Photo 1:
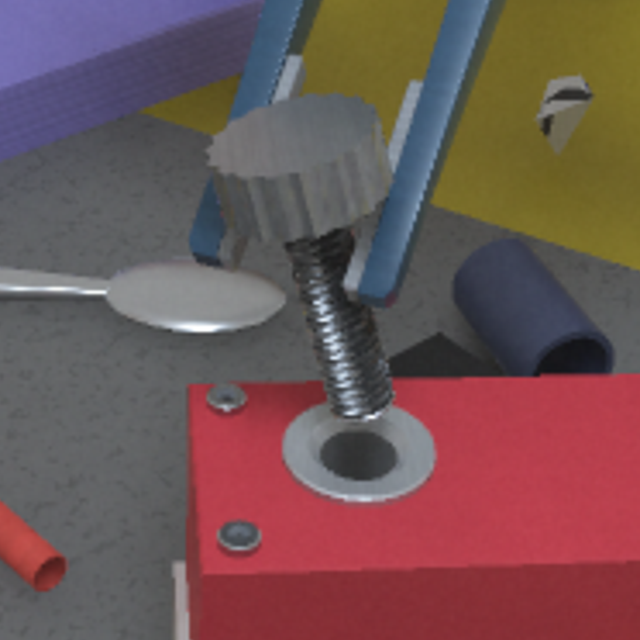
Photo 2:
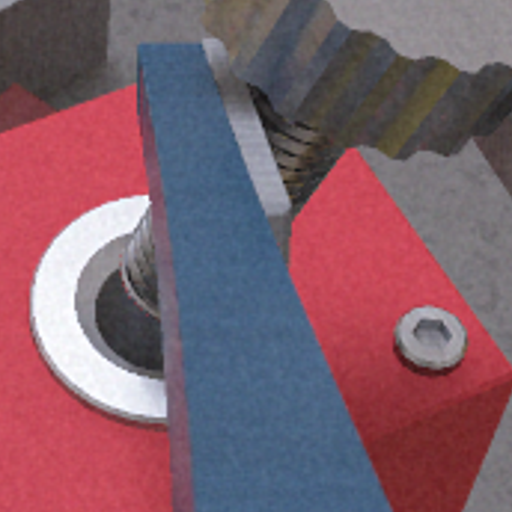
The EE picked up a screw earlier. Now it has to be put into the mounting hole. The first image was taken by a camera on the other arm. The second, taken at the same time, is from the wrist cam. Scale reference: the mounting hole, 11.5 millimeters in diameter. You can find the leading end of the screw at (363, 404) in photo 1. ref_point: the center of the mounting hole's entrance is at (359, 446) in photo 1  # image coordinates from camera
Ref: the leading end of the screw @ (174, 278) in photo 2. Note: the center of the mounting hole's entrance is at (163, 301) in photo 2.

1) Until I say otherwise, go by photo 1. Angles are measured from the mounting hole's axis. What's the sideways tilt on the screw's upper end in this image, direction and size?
Left, 16°
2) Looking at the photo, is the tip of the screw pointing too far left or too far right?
It's pointing too far right.
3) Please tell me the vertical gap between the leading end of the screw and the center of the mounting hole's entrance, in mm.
6.4 mm
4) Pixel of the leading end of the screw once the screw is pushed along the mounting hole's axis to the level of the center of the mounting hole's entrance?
(360, 438)
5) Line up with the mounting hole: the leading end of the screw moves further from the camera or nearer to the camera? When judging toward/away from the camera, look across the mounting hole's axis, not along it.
Nearer
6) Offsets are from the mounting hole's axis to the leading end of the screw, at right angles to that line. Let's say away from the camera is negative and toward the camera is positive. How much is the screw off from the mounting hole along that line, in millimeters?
-1.8 mm
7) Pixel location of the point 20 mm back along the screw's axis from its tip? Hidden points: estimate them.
(332, 288)
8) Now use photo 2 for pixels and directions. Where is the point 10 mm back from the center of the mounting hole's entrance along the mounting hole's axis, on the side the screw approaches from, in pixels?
(171, 236)
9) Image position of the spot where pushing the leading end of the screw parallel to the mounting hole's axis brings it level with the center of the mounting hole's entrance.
(168, 319)
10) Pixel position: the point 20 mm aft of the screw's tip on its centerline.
(270, 139)
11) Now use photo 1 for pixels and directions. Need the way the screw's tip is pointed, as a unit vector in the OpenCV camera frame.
[0.23, 0.84, 0.49]
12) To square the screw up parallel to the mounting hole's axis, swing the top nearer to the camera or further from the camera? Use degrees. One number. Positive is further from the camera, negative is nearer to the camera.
-4
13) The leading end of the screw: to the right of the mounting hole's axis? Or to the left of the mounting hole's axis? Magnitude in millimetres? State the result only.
Right, 0.1 mm
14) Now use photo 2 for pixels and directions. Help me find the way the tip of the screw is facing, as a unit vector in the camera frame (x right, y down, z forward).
[-0.29, 0.60, 0.74]
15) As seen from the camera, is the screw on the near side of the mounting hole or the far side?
near
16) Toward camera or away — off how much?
1.6 mm toward the camera.
